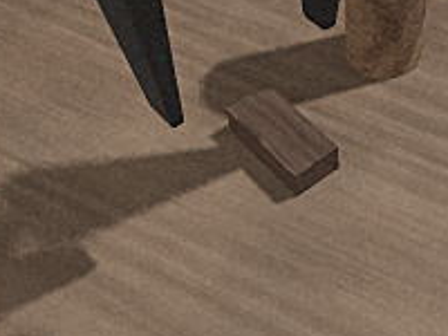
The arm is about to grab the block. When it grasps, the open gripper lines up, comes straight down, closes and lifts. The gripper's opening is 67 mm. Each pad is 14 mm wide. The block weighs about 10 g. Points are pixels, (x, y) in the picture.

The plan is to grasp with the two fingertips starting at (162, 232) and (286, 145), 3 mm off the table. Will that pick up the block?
No
